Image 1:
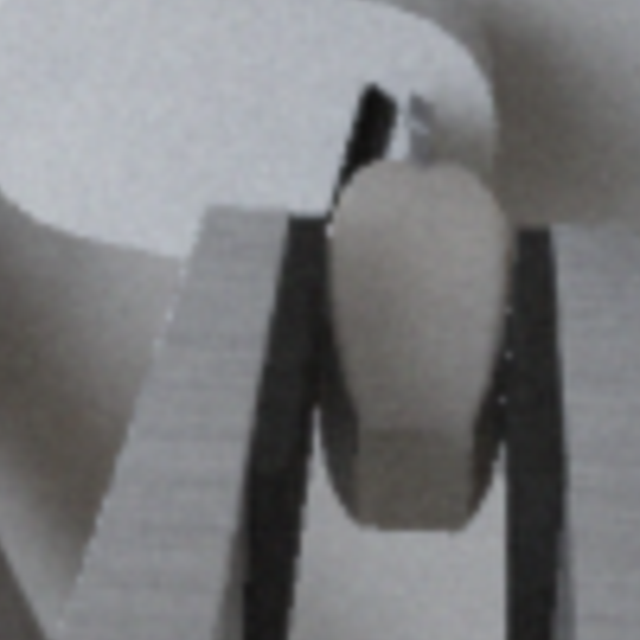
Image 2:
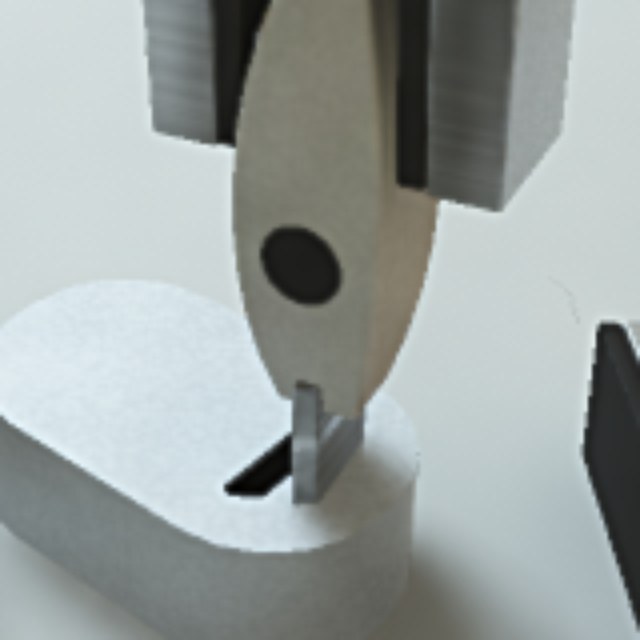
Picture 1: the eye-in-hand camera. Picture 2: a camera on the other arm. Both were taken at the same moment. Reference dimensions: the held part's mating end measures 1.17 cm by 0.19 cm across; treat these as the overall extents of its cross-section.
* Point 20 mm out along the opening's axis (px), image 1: (366, 282)
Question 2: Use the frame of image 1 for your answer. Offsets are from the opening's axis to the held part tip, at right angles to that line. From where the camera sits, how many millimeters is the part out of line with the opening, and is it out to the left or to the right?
4.3 mm, to the right
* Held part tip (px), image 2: (331, 468)
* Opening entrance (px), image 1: (364, 158)
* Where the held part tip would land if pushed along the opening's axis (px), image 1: (416, 153)
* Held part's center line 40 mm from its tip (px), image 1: (413, 426)
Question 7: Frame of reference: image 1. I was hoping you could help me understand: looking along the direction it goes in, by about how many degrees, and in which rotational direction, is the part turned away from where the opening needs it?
12° counterclockwise
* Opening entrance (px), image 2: (284, 458)
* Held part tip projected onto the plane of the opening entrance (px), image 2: (331, 470)
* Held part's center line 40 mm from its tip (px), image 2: (341, 45)
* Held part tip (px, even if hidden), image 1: (416, 155)
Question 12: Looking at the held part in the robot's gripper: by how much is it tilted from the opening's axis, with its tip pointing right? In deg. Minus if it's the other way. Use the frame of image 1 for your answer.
2
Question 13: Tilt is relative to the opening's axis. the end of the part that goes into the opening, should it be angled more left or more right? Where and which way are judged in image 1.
left
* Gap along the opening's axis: 0.2 mm
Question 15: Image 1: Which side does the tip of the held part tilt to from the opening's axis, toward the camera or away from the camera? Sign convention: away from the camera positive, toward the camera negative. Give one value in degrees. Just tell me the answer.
1
